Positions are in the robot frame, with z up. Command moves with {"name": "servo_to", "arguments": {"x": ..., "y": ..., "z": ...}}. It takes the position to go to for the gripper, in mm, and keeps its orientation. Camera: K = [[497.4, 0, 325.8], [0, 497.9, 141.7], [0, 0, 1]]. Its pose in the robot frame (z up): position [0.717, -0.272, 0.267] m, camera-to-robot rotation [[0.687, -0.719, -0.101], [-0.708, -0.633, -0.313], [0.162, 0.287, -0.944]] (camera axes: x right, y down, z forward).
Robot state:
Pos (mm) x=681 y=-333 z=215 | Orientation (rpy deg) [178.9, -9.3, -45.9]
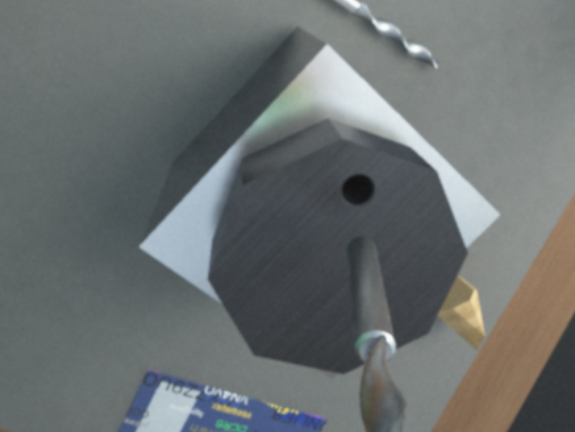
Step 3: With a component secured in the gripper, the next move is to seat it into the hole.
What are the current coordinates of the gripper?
x=681 y=-333 z=215
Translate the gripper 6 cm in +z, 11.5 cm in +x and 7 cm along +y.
{"name": "servo_to", "arguments": {"x": 796, "y": -263, "z": 275}}
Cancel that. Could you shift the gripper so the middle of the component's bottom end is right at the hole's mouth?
{"name": "servo_to", "arguments": {"x": 691, "y": -328, "z": 197}}
